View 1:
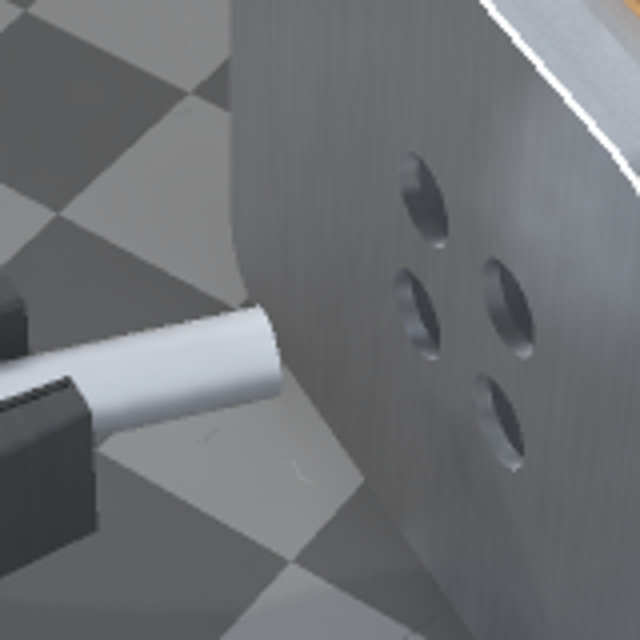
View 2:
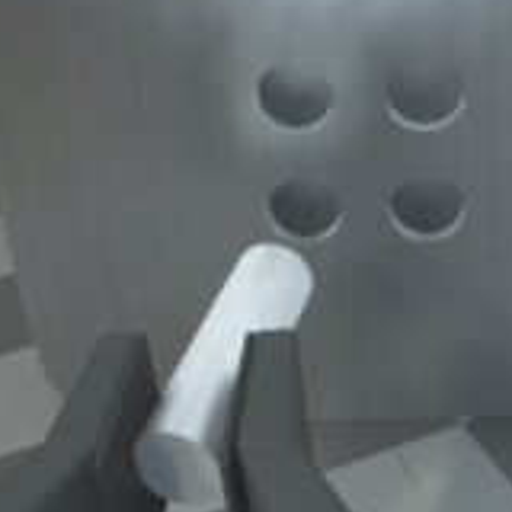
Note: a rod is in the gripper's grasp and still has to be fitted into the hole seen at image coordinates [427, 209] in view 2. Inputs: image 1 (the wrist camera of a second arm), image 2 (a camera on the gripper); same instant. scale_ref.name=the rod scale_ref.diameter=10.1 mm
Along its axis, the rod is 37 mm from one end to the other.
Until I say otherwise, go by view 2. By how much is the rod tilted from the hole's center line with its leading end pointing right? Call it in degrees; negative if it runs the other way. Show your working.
Leading end at x=274, y=277
30 mm back along its center line: x=198, y=424
If it were straight, that would be at x=244, y=428
The difference has a component of 45.9 px left
At about 9.1 px/mm, that's 45.9 / 9.1 = 5.0 mm
Its back end leans asin(5.0 / 30) = 10° that way, so its leading end points right
=> 10
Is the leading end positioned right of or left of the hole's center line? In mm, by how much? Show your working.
Leading end at x=274, y=277, hole at x=427, y=209
Gap along the axis ≈ 17.5 mm
Pushed straight in, it lands at x=288, y=211
Its miss has a component of 137.3 px left
Scale that way ≈ 6.98 px/mm
Offset = 137.3 / 6.98 = 19.7 mm
=> left, 19.7 mm
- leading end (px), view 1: x=267, y=351
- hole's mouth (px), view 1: x=497, y=421
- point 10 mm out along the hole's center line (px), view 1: x=416, y=453
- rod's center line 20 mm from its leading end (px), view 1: x=91, y=390
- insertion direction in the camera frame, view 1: [0.90, -0.30, 0.31]
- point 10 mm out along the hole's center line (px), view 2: x=427, y=245
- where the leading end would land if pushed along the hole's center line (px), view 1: x=407, y=299
